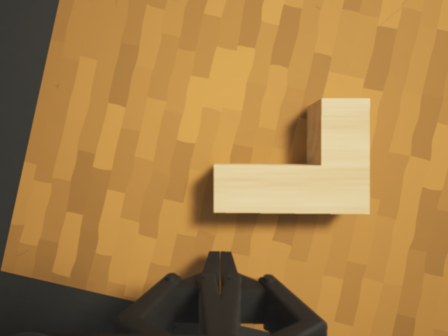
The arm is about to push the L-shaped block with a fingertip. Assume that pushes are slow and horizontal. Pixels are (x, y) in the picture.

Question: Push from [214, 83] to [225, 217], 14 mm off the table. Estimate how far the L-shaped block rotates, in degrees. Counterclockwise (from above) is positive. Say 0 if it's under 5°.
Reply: 35
